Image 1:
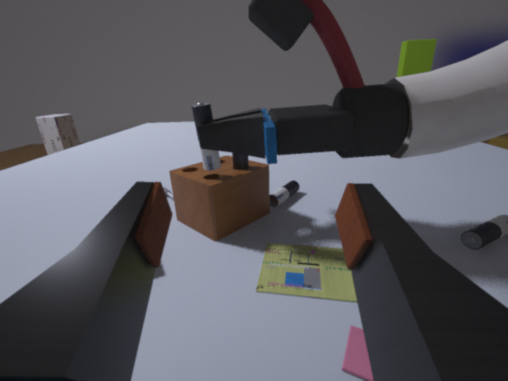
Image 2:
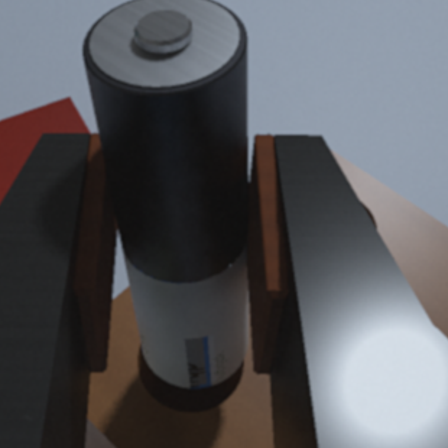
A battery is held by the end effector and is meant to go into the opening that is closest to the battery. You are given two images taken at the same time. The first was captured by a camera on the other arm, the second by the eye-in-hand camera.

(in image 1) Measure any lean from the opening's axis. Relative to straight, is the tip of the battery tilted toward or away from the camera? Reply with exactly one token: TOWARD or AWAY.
AWAY
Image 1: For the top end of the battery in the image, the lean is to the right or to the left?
left
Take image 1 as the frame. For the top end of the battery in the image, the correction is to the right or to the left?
right
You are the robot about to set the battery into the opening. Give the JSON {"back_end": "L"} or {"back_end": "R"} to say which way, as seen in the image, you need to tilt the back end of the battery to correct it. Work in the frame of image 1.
{"back_end": "R"}
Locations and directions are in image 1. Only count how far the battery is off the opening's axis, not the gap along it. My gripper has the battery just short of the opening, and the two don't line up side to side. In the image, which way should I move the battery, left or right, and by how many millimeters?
Left, 0.8 mm
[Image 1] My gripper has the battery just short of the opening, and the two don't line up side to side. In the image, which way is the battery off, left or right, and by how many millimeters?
Right, 0.8 mm
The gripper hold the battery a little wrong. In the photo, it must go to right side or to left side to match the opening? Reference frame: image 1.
Left side
